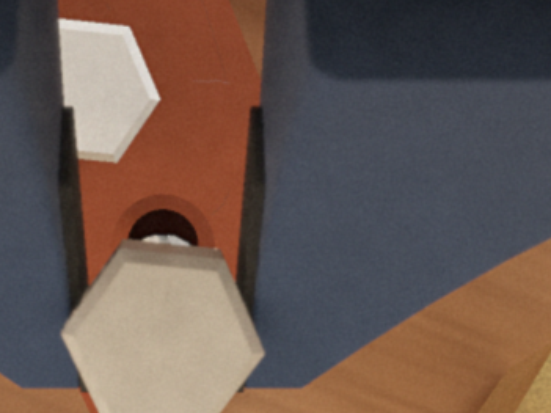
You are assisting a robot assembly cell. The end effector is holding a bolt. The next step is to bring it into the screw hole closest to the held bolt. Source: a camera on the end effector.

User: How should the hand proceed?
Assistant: It's lined up and straight, so slide it straight in.
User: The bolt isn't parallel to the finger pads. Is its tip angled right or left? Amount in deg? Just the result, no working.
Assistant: 0 degrees
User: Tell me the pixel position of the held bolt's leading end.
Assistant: [162, 275]
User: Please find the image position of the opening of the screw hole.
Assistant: [162, 248]
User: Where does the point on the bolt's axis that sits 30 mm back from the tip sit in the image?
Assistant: [163, 334]
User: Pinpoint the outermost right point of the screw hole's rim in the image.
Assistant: [199, 248]
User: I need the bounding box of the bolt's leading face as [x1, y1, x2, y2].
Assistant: [122, 234, 202, 315]
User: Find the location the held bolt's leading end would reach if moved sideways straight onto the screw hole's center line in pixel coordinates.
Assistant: [162, 276]
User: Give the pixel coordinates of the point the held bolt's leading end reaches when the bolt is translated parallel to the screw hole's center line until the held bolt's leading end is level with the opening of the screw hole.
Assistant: [162, 247]
